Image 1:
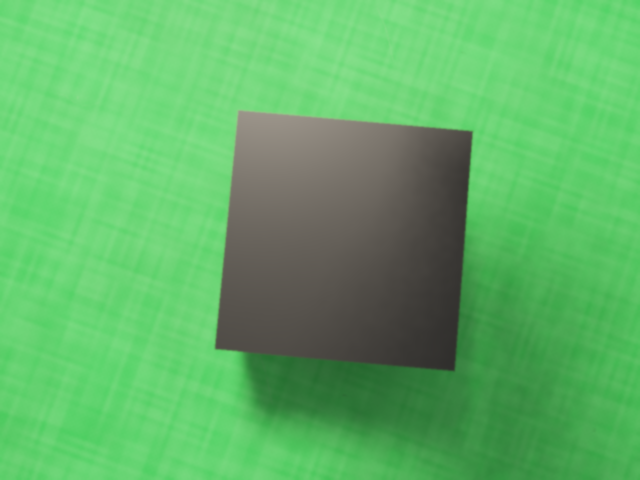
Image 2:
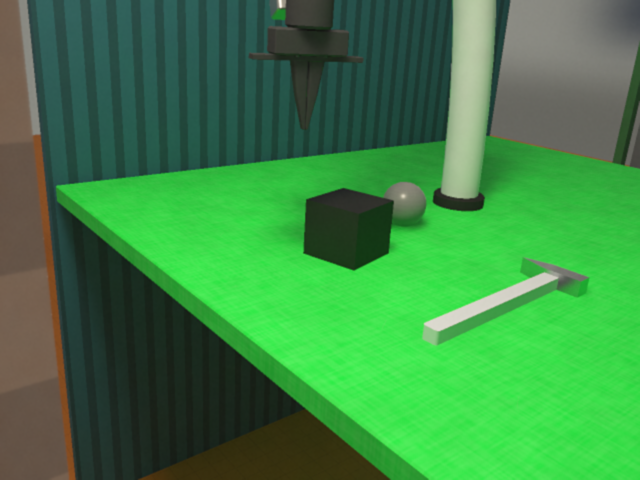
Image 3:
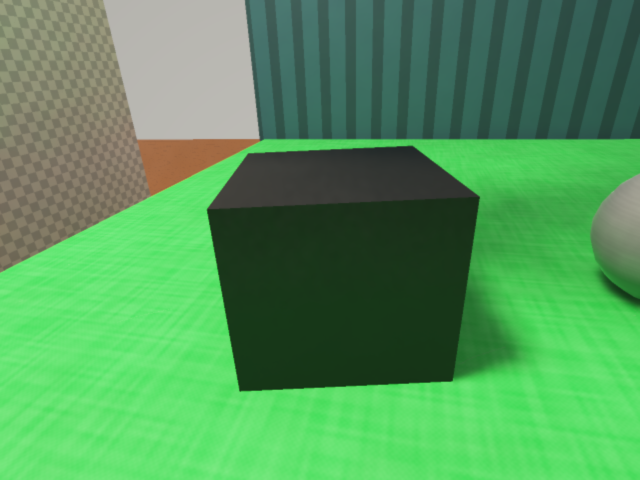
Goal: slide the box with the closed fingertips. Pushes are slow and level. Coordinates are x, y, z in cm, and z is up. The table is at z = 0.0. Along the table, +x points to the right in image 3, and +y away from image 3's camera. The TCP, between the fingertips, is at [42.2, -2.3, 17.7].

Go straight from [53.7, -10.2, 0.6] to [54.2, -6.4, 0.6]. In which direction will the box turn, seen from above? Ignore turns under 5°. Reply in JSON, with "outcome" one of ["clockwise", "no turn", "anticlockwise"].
{"outcome": "anticlockwise"}
